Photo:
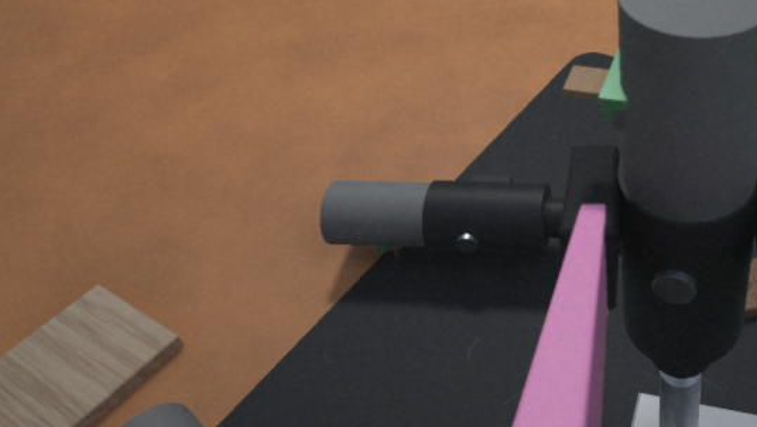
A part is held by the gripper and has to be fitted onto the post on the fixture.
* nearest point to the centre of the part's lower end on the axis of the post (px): (681, 348)
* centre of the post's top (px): (681, 364)
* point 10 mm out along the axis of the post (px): (681, 340)
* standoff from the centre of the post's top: 6.9 mm
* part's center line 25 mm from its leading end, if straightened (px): (684, 283)
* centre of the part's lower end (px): (681, 348)
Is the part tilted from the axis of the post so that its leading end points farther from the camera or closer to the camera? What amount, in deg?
0°
